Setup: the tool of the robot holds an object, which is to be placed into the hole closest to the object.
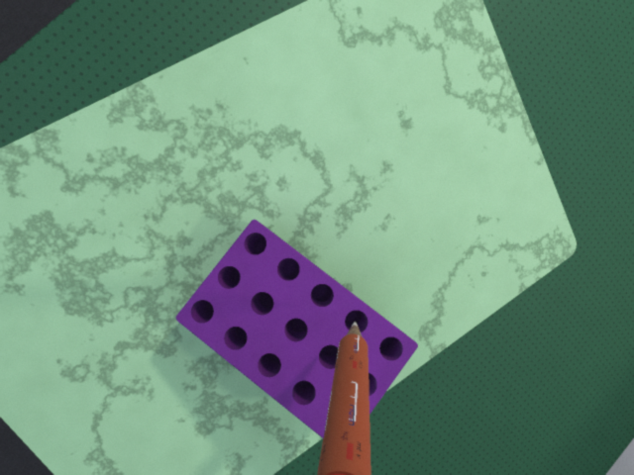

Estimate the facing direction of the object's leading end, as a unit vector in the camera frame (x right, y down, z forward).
[0.14, -0.14, 0.98]

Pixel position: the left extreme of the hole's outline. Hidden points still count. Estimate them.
(344, 321)

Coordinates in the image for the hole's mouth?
(356, 321)

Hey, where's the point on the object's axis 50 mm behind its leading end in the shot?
(352, 358)

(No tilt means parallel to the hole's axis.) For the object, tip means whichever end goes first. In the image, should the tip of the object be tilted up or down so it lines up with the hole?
down

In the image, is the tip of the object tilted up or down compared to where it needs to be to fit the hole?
up

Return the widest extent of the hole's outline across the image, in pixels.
24 px

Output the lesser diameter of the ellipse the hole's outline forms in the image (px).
23 px

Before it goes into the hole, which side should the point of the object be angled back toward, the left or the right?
It should be angled back toward the left.

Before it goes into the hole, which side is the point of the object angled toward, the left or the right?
It's angled toward the right.

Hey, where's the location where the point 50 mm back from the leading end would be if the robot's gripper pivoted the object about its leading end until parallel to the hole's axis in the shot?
(364, 338)

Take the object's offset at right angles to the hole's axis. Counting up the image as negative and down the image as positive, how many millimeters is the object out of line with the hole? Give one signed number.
-4.4 mm

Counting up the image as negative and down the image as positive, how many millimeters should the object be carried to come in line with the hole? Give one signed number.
+4.4 mm

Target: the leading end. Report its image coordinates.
(354, 323)

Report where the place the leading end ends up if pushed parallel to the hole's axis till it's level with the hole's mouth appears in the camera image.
(350, 316)
